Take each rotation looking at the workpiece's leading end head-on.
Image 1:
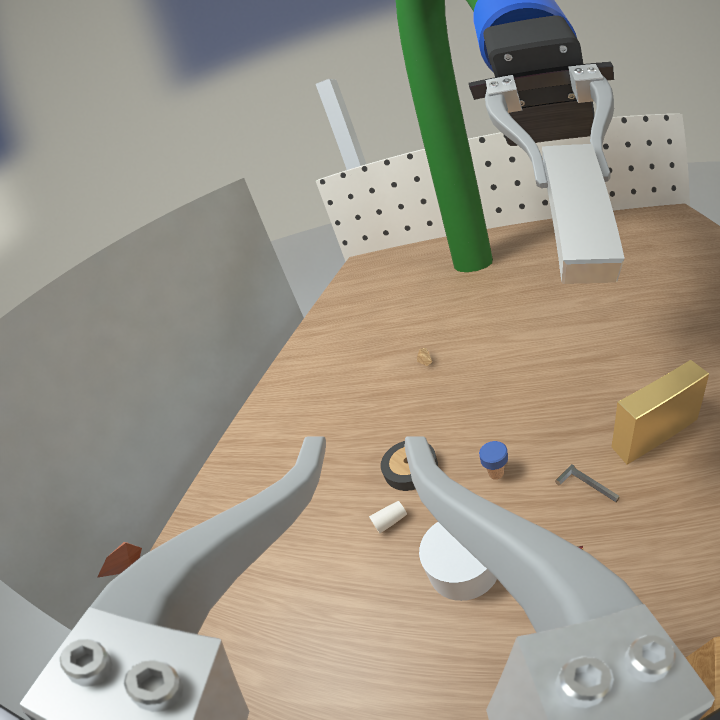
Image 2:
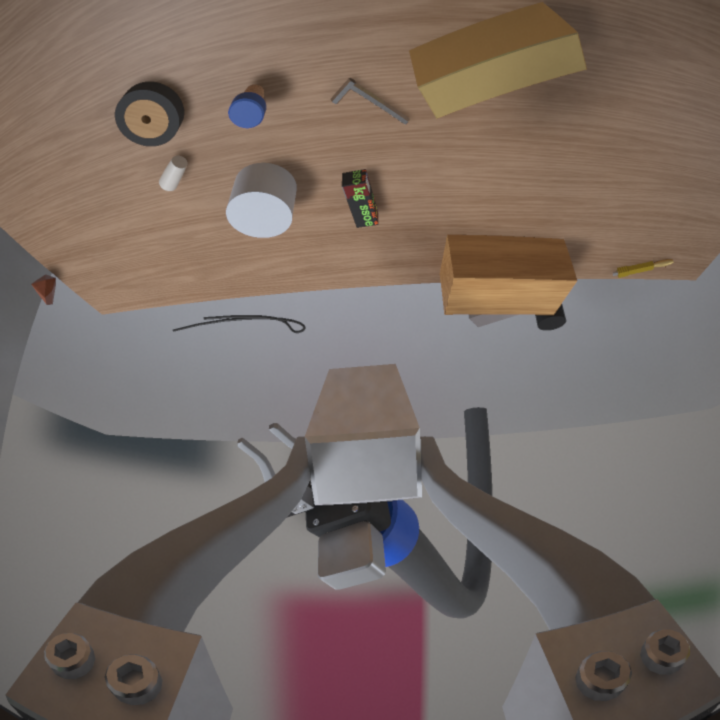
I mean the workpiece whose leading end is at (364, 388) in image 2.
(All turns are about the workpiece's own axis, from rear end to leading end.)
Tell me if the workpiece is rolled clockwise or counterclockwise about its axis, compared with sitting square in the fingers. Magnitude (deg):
5° clockwise

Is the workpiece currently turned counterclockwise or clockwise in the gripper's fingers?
clockwise
